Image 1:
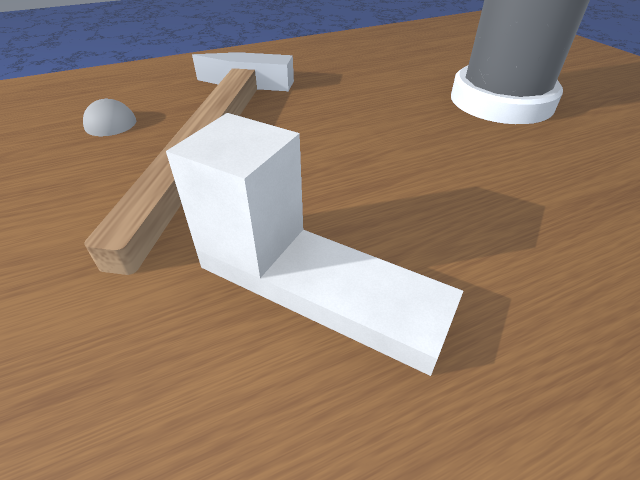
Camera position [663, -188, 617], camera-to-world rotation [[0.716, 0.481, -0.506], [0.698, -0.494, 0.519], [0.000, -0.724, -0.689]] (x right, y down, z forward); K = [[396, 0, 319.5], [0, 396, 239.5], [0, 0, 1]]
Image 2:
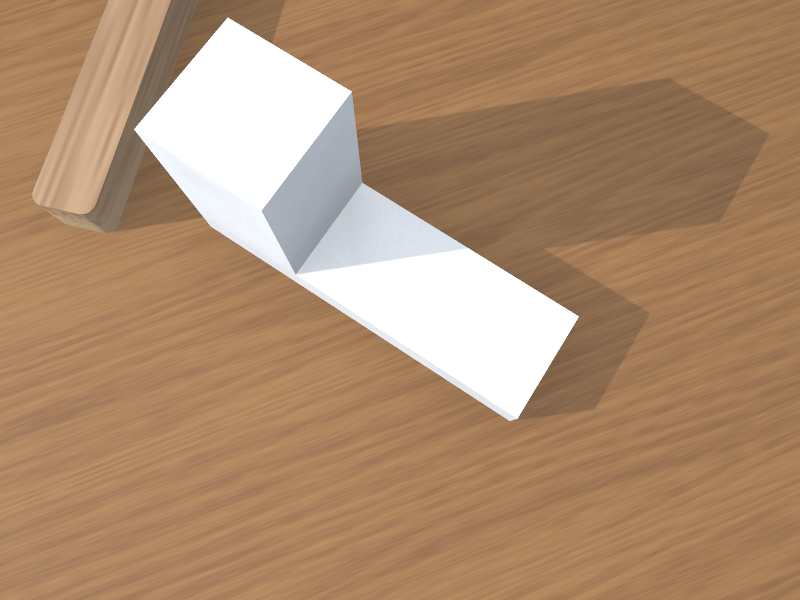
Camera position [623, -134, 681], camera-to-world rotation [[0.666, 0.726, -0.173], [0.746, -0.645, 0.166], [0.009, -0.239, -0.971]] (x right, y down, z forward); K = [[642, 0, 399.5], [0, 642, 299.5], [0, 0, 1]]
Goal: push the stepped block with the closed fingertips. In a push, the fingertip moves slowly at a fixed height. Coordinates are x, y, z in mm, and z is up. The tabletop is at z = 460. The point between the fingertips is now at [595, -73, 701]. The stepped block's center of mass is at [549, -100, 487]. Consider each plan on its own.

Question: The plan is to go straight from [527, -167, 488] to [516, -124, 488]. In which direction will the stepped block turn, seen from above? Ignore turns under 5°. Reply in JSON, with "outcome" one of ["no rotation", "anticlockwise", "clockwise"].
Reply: {"outcome": "clockwise"}

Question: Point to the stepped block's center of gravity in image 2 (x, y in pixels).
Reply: [322, 211]

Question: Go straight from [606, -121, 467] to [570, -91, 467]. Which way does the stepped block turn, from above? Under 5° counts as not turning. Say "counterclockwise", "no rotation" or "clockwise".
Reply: counterclockwise

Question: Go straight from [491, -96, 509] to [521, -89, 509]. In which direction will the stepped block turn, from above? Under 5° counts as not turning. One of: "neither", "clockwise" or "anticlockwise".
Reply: clockwise
